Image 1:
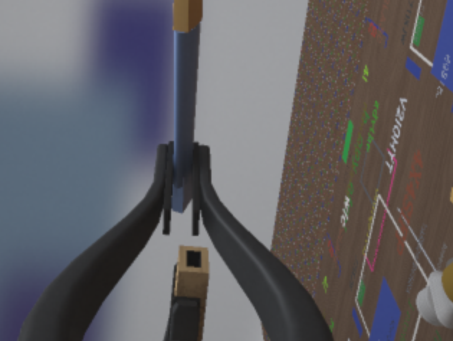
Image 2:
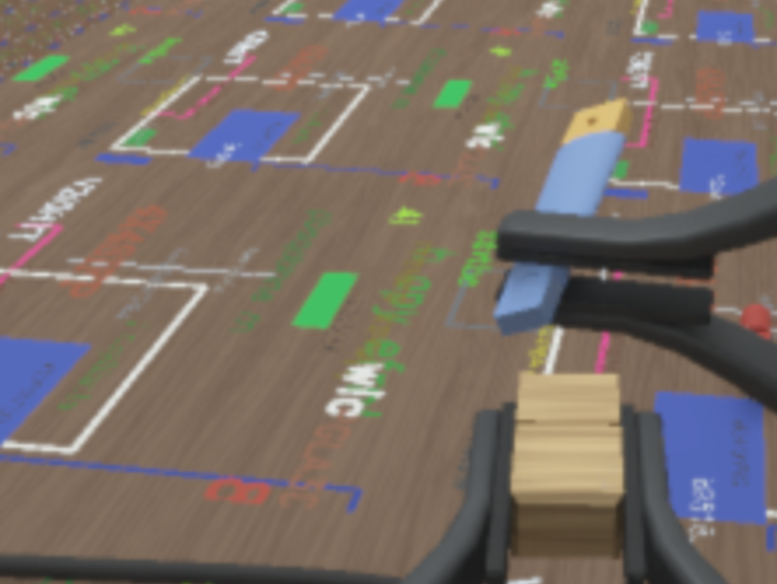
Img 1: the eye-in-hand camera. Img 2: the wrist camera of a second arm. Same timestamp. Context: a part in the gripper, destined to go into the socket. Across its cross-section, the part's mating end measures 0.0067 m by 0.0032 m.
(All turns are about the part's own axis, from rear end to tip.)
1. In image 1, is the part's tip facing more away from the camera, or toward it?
Away

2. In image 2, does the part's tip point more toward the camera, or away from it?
Toward

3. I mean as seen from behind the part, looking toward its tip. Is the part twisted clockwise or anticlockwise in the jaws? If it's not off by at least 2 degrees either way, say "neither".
Clockwise
